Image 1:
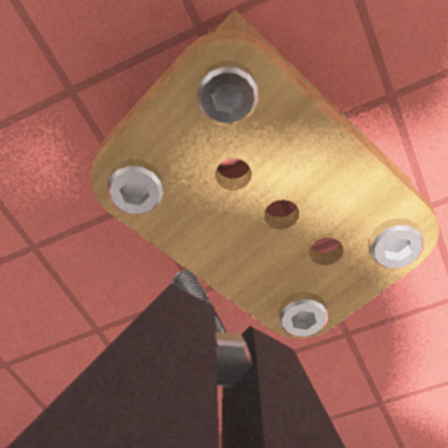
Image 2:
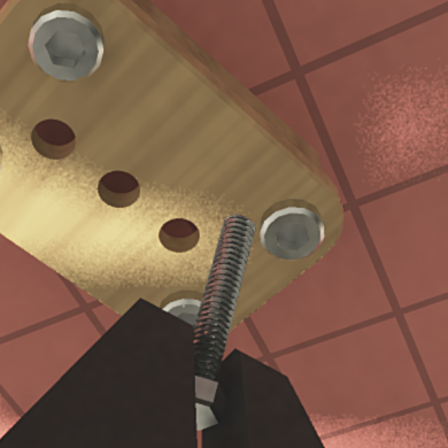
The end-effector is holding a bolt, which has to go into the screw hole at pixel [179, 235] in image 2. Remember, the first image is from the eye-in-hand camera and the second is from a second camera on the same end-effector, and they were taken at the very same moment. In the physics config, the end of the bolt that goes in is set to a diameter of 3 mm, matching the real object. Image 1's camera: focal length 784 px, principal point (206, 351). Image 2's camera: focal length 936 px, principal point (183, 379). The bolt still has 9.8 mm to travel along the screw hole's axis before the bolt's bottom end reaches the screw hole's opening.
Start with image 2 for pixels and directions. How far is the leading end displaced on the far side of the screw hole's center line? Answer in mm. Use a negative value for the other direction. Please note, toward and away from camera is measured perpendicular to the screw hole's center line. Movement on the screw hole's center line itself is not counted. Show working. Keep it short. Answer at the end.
Image 2: leading end at (239, 225), screw hole at (179, 235)
Image 1: leading end at (184, 281), screw hole at (233, 174)
Let g be the gap along the axis, d the offset away from image 2's camera, and s the offset to the right in image 2
s ≈ 5.7 mm
In image 2 it looks -1.0 mm out along the axis: 0.57 g + 0.82 d - 0.04 s = -1.0
In image 1 it looks 11.5 mm out along the axis: 0.51 g - 0.86 d - 0.02 s = 11.5
Solving: g = 9.8 mm, d = -7.7 mm
Answer: -7.7
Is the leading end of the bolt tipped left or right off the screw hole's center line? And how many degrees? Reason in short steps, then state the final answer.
Leading end at (239, 225)
10 mm back along its center line: (215, 314)
If it were straight, that would be at (244, 295)
The difference has a component of 28.1 px left
At about 12.24 px/mm, that's 28.1 / 12.24 = 2.3 mm
Its tail end leans asin(2.3 / 10) = 13° that way, so its leading end points right
Answer: 13 degrees right
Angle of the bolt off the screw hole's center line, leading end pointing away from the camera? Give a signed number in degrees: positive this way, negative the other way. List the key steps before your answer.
If it were straight, the bolt would be seen about 34° from end-on
It's seen about 49° from end-on
Its tail end leans 49 - 34 = 15° farther from the camera, so its leading end points closer to the camera
Answer: -15
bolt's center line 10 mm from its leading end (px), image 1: (203, 319)
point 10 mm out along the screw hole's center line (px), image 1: (235, 223)
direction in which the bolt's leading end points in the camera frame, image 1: [-0.22, -0.46, 0.86]
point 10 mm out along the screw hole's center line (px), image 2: (178, 296)
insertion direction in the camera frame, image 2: [0.01, -0.68, 0.73]
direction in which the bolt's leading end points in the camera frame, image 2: [0.23, -0.83, 0.52]
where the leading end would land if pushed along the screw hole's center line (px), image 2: (235, 167)
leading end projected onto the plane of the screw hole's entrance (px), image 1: (187, 231)
